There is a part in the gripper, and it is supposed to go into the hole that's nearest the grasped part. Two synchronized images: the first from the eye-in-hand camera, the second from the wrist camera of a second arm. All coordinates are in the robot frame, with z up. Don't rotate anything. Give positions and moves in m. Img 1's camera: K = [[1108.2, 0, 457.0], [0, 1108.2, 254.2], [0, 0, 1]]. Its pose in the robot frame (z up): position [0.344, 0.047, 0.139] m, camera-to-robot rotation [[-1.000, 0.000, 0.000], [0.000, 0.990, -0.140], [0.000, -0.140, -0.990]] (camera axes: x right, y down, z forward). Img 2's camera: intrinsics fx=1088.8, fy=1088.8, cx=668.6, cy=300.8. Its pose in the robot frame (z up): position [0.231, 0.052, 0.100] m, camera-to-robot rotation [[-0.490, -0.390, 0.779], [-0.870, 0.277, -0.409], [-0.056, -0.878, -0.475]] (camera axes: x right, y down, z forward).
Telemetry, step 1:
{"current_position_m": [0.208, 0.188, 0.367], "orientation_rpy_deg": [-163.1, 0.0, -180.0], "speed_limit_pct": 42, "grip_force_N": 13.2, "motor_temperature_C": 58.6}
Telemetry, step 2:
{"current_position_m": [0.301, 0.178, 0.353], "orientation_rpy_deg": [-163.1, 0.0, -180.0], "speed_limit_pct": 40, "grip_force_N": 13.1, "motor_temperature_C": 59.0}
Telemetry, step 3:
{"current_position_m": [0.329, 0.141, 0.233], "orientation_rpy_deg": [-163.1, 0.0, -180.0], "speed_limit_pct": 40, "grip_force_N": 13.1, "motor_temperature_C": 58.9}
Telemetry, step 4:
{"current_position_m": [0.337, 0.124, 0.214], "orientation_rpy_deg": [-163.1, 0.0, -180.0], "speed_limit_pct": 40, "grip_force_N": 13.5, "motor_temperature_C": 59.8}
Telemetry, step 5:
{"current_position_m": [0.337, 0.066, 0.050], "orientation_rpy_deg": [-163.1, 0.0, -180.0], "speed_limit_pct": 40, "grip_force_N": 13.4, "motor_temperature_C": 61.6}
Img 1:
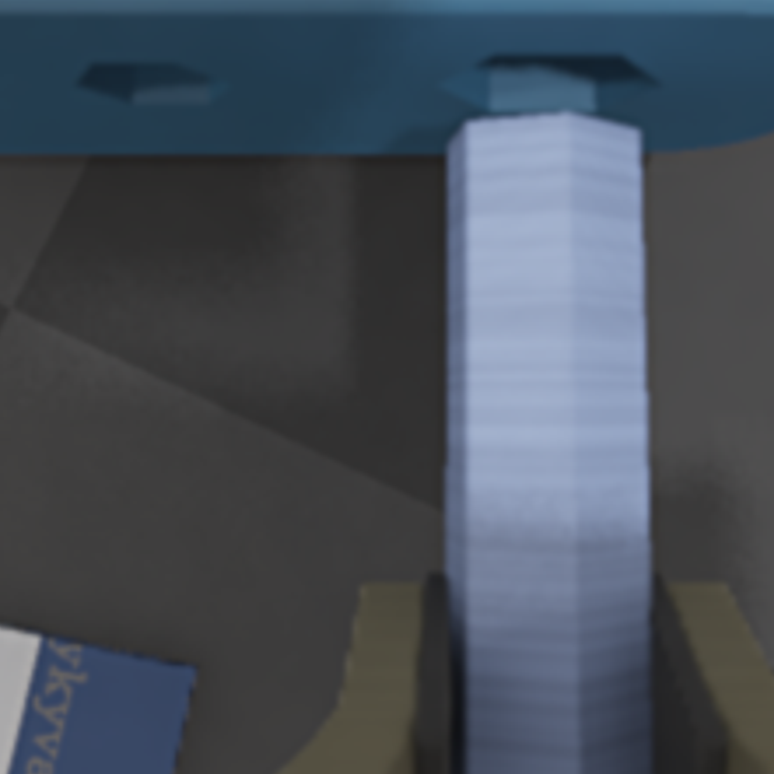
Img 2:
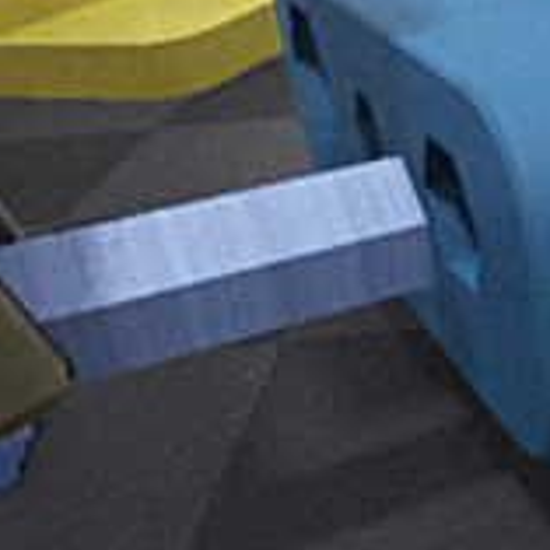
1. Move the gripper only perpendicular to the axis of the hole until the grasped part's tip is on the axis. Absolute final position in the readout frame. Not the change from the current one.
[0.336, 0.066, 0.050]

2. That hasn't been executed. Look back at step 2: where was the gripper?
[0.301, 0.178, 0.353]
